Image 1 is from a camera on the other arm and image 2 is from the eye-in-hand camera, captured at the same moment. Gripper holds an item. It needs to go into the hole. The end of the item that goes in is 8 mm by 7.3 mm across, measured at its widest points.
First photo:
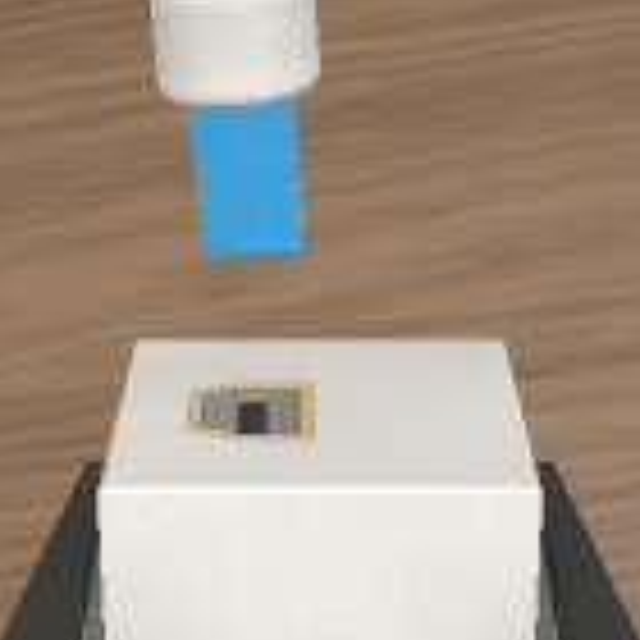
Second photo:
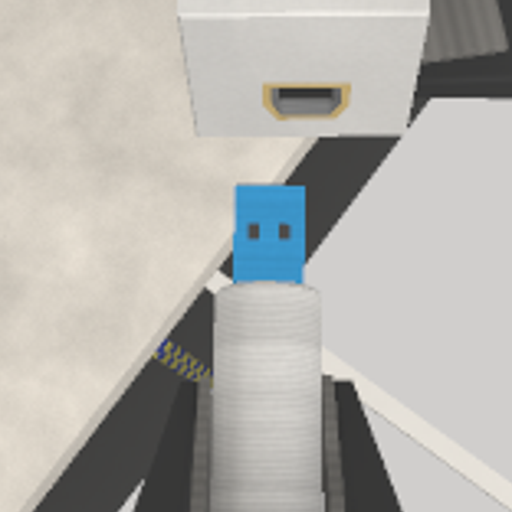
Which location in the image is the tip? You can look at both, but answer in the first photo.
[254, 239]
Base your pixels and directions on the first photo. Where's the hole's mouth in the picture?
[251, 410]
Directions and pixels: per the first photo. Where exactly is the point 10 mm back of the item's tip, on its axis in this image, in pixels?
[242, 111]
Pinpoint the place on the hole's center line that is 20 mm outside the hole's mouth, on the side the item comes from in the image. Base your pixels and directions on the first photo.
[248, 157]
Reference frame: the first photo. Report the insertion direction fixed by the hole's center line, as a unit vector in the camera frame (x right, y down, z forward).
[0.00, 0.94, 0.35]
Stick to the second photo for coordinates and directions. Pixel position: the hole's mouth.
[306, 101]
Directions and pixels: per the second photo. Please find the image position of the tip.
[269, 194]
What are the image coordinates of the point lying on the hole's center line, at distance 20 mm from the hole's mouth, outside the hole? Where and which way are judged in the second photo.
[308, 257]
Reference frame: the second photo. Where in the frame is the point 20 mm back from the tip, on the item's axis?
[267, 361]
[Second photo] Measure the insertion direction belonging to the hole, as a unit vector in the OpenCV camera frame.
[-0.01, -0.94, 0.34]
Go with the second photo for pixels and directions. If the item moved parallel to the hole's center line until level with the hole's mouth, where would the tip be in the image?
[269, 101]
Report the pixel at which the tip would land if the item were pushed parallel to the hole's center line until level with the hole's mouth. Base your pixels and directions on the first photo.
[256, 386]
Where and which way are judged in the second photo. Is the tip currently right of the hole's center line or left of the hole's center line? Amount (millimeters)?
4.4 mm left
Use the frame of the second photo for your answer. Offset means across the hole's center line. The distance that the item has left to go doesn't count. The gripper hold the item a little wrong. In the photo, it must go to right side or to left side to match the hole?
Right side
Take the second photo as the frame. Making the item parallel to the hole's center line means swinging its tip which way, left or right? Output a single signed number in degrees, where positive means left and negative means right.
1
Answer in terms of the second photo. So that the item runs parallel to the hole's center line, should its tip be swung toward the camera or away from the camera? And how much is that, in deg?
4° away
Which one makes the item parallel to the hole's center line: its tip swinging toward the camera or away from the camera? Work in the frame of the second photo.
away
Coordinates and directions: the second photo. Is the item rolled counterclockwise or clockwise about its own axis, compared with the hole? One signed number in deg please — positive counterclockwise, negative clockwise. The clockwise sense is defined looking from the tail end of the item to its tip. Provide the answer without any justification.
-1
